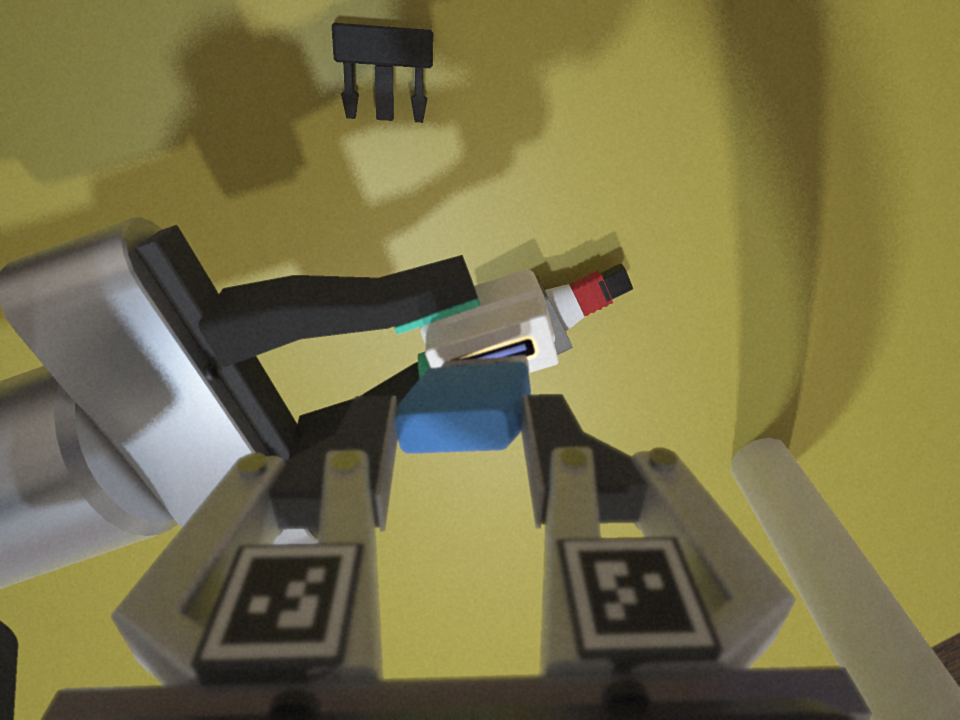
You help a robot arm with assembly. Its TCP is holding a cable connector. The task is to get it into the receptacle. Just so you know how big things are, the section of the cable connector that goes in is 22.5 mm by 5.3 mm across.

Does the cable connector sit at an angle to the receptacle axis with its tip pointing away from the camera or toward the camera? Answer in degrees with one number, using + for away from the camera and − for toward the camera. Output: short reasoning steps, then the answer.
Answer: Tip at (485, 367)
30 mm back along its center line: (459, 416)
If it were straight, that would be at (497, 440)
The difference has a component of 26.1 px toward the camera
At about 3.84 px/mm, that's 26.1 / 3.84 = 6.8 mm
Its back end leans asin(6.8 / 30) = 13° that way, so its tip points away from the camera
=> 13
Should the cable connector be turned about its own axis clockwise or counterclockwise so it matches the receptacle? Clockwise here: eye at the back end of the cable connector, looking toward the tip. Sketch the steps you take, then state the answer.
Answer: Across its tip, its midline runs from (443, 370) to (529, 364)
Matched to the receptacle, that would run from (445, 376) to (527, 358)
So it's rolled about 8° clockwise
=> counterclockwise
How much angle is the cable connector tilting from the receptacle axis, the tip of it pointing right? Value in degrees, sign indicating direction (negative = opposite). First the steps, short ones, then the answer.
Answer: Tip at (485, 367)
30 mm back along its center line: (459, 416)
If it were straight, that would be at (497, 440)
The difference has a component of 32.5 px left
At about 4.79 px/mm, that's 32.5 / 4.79 = 6.8 mm
Its back end leans asin(6.8 / 30) = 13° that way, so its tip points right
=> 13
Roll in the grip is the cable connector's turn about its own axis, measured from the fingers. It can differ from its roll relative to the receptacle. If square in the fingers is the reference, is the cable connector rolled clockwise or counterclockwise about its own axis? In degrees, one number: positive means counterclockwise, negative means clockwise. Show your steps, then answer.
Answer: Across its tip, its midline runs from (443, 370) to (529, 364)
Square in the fingers, that would run from (443, 364) to (529, 370)
So it's rolled about 8° counterclockwise
=> 8
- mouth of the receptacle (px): (493, 358)
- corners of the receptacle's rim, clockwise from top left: (449, 362), (531, 337), (536, 354), (455, 378)
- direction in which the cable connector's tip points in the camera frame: [0.19, -0.32, 0.93]
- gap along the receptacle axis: 5.1 mm
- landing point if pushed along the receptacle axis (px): (484, 357)
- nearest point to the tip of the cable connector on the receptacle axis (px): (495, 367)
